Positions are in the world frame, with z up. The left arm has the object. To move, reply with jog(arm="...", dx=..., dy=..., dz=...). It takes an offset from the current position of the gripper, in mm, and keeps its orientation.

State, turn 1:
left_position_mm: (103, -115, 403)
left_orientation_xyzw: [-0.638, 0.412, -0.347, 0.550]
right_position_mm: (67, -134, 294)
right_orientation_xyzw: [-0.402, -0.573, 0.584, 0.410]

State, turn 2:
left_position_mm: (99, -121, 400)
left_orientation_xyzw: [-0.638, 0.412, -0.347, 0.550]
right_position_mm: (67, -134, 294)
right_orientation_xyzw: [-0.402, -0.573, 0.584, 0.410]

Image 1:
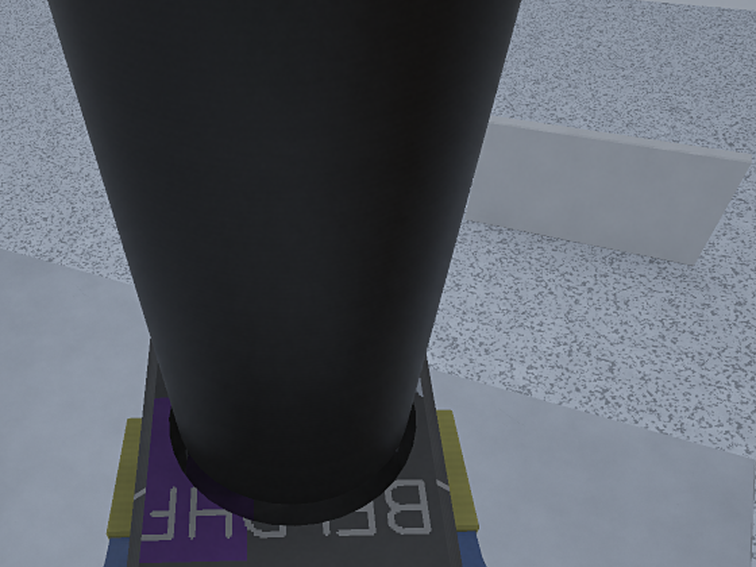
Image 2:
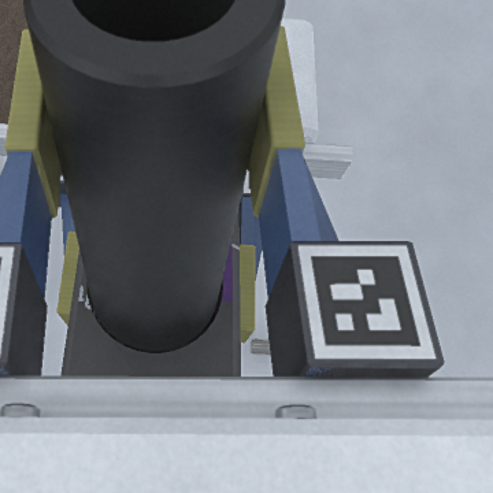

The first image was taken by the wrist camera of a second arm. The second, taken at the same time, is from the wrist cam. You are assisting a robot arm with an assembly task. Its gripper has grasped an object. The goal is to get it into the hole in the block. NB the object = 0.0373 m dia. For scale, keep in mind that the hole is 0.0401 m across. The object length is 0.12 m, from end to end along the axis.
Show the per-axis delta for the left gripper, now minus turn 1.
(-4, -6, -3)

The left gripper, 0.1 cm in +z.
jog(arm="left", dx=0, dy=0, dz=1)

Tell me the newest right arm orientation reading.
[-0.402, -0.573, 0.584, 0.410]
